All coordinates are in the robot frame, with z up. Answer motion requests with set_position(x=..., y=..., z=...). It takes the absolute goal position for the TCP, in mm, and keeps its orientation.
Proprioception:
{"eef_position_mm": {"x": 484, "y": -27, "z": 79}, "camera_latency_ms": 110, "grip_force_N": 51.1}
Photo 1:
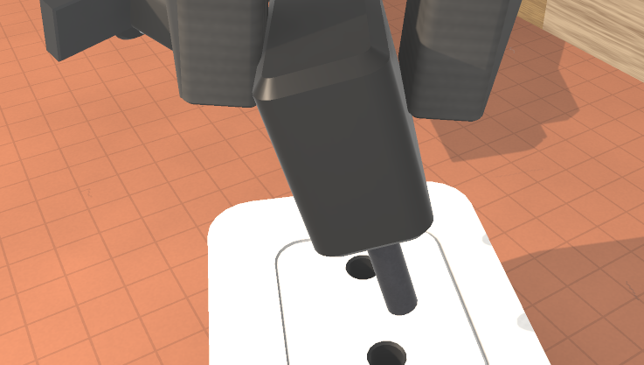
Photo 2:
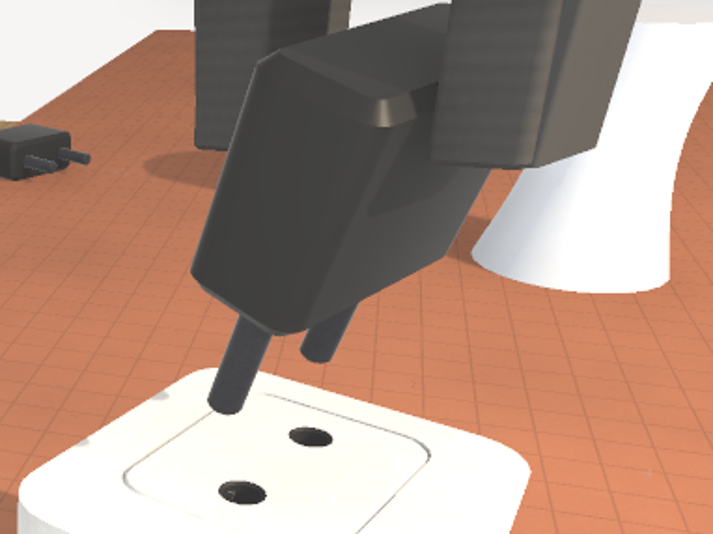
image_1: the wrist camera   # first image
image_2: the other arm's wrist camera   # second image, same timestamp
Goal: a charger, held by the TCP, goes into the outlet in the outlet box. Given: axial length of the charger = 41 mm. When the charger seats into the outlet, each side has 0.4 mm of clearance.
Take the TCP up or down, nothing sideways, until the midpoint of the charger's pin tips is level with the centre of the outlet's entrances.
set_position(x=484, y=-27, z=68)
